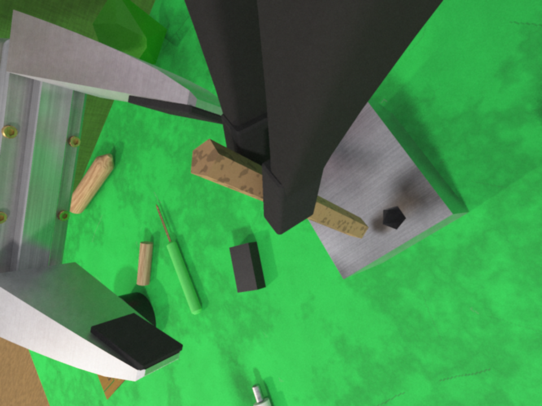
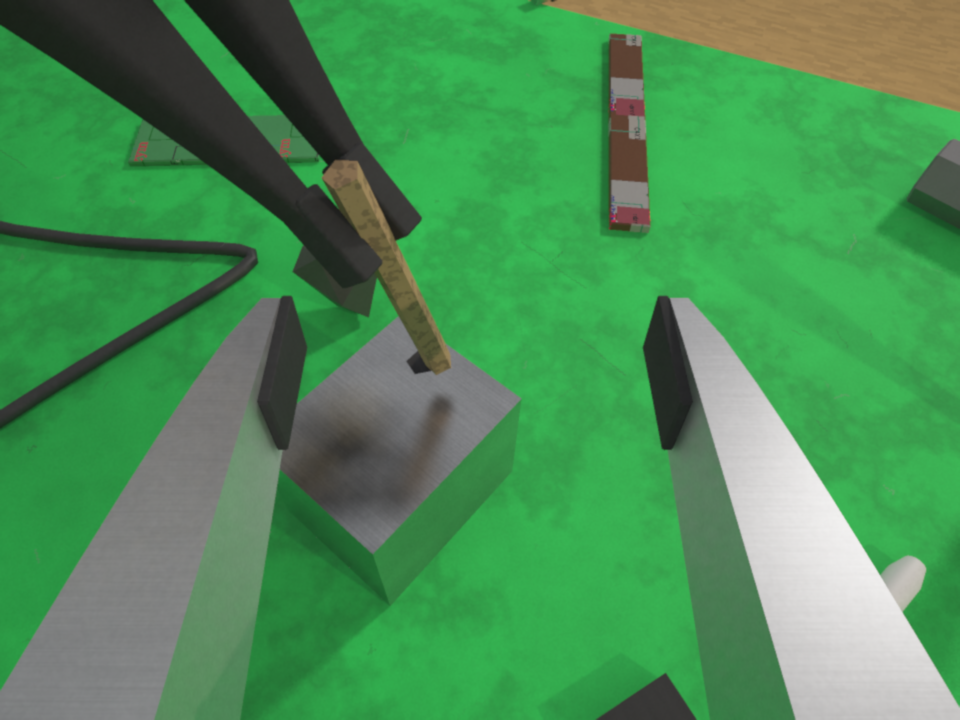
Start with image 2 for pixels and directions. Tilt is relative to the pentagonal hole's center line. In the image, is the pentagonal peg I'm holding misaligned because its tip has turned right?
Yes
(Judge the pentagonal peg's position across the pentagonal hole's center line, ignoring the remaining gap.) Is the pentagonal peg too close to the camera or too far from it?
Too close
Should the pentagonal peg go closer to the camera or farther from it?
Farther
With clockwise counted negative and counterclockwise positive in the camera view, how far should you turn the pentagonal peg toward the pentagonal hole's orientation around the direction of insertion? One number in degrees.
-9°
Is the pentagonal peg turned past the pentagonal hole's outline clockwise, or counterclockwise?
counterclockwise
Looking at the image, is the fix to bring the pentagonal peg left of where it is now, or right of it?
The fix is to bring it left.
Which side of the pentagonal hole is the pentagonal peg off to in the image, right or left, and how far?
Right, 5.6 mm
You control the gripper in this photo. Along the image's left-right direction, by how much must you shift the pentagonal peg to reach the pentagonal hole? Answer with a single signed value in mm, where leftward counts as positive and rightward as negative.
+5.6 mm
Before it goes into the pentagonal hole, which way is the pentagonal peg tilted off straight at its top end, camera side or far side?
Camera side
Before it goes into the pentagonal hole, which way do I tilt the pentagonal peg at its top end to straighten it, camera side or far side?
Far side
